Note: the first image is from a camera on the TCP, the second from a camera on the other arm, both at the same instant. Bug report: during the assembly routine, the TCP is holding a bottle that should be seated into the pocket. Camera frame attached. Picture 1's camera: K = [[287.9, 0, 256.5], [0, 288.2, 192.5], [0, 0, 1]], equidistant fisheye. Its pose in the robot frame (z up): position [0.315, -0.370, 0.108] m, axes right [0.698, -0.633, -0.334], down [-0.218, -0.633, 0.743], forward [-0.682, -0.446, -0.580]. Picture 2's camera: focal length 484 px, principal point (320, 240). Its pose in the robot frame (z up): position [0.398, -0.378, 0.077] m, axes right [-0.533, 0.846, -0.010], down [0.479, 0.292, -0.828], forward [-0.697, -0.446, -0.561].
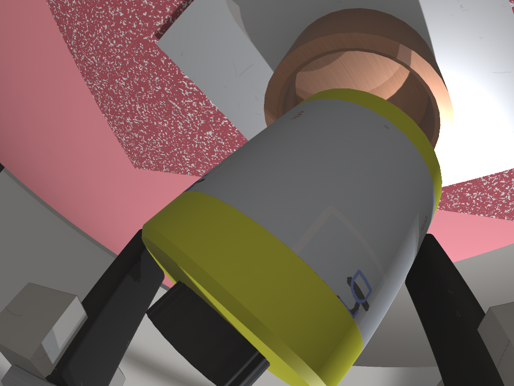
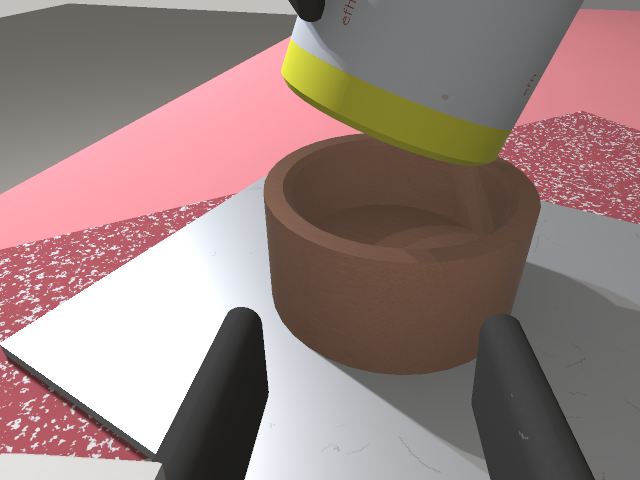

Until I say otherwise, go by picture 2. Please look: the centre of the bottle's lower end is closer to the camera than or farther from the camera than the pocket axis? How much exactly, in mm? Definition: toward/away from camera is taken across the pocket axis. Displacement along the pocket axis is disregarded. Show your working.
Picture 2: leading end at (386, 116), pocket at (397, 182)
Picture 1: leading end at (359, 168), pocket at (357, 127)
Let g be the gap along the axis, d the offset away from picture 2's camera, and s the offset to the right in picture 2
s ≈ -4.8 mm
In picture 2 it looks 18.7 mm out along the axis: 0.89 g + 0.46 d + 0.01 s = 18.7
In picture 1 it looks 3.4 mm across the axis (right is positive): -0.52 d - 0.85 s = 3.4
Solving: g = 20.4 mm, d = 1.3 mm
So: 1.3 mm farther

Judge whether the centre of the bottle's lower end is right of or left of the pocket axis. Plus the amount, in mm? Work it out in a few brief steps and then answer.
Leading end at (386, 116), pocket at (397, 182)
Gap along the axis ≈ 20.3 mm
Pushed straight in, it lands at (382, 179)
Its miss has a component of 15.6 px left
Scale that way ≈ 3.25 px/mm
Offset = 15.6 / 3.25 = 4.8 mm
So: 4.8 mm left

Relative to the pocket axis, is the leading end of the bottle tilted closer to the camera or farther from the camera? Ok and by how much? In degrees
9 degrees closer
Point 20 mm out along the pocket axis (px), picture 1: (352, 159)
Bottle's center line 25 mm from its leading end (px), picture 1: (325, 210)
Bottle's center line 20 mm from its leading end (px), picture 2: (416, 47)
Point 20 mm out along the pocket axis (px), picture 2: (403, 120)
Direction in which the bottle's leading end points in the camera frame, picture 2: [-0.34, 0.83, 0.44]
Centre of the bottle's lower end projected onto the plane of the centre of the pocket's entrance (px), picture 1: (363, 135)

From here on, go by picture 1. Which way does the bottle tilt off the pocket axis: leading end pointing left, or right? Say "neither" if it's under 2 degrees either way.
Right

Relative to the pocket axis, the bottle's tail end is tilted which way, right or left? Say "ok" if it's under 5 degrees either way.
Left
